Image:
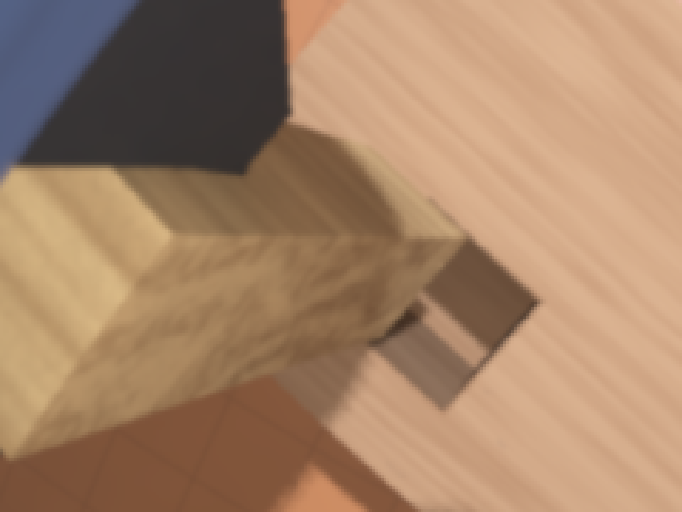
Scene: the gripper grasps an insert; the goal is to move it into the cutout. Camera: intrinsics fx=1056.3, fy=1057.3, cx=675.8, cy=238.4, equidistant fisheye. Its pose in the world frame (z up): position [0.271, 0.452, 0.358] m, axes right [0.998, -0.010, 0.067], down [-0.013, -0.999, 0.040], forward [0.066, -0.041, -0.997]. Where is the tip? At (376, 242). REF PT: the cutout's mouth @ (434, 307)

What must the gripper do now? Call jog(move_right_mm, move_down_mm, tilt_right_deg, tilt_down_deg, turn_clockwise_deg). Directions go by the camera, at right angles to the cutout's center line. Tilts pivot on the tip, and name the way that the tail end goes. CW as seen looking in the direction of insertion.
jog(9.5, 11.3, 4, 2, 0)

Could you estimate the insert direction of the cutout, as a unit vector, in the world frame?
[0.00, 0.00, -1.00]

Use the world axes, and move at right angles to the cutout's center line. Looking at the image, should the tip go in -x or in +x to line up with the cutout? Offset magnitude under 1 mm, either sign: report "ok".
+x

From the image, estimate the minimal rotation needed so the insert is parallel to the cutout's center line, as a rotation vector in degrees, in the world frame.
[2, 4, 0]

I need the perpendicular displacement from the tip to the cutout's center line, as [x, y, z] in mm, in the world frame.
[9.4, -11.4, 0.0]
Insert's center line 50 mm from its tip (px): (264, 243)
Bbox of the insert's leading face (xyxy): [288, 147, 468, 336]
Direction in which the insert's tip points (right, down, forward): [0.00, 0.00, 1.00]
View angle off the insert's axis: 16°

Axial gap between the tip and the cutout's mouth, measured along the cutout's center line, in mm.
Hard to tell from nearly end-on: probably 0 to 14 mm. A side view would settle it.
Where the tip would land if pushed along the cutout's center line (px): (379, 241)
